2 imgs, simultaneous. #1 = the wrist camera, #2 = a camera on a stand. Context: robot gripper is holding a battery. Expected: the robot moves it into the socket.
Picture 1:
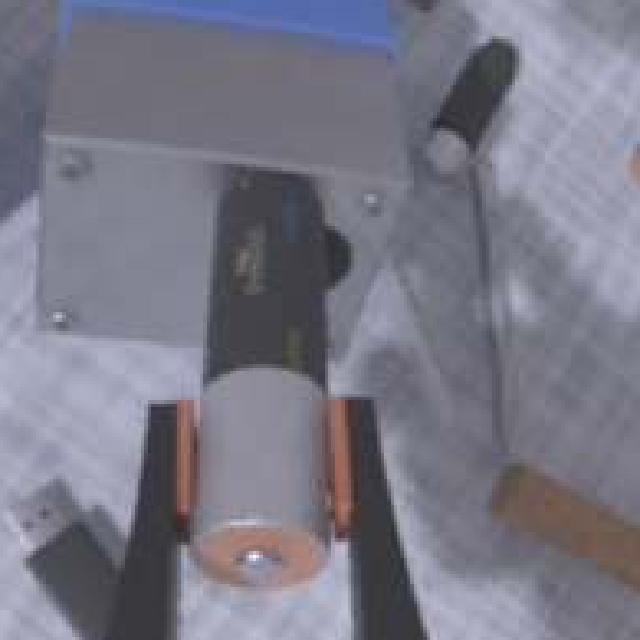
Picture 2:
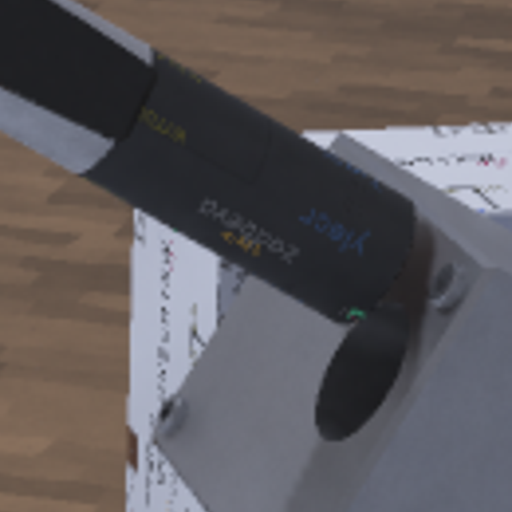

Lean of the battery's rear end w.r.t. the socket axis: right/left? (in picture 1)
Left
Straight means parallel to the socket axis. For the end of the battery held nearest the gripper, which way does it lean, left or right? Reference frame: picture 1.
left
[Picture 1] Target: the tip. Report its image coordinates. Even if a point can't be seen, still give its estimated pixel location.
(270, 216)
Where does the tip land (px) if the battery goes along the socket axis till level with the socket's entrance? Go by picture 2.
(391, 271)
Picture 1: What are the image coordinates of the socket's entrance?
(299, 260)
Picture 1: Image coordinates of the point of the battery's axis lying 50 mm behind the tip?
(263, 463)
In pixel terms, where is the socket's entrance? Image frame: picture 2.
(361, 371)
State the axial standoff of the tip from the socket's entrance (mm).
2.6 mm
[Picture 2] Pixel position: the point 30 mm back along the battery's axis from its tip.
(180, 149)
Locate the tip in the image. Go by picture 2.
(375, 262)
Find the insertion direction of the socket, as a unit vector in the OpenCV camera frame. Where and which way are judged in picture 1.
[0.02, -0.83, 0.56]
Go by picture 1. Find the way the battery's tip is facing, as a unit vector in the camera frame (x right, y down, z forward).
[0.06, -0.82, 0.57]
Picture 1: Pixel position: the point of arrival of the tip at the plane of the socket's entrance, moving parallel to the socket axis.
(269, 205)
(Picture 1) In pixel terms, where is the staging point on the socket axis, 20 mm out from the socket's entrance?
(305, 344)
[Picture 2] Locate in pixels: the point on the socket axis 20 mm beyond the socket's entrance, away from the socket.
(233, 298)
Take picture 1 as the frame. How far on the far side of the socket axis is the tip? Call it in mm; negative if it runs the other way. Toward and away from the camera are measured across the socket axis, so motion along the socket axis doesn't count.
-13.5
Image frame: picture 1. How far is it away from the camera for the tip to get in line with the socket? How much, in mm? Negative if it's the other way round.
13.5
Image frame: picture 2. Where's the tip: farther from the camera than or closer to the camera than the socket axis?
Farther
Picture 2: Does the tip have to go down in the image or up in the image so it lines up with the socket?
Down
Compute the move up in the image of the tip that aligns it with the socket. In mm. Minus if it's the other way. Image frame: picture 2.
-12.7
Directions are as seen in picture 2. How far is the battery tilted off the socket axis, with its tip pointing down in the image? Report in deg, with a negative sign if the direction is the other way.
0
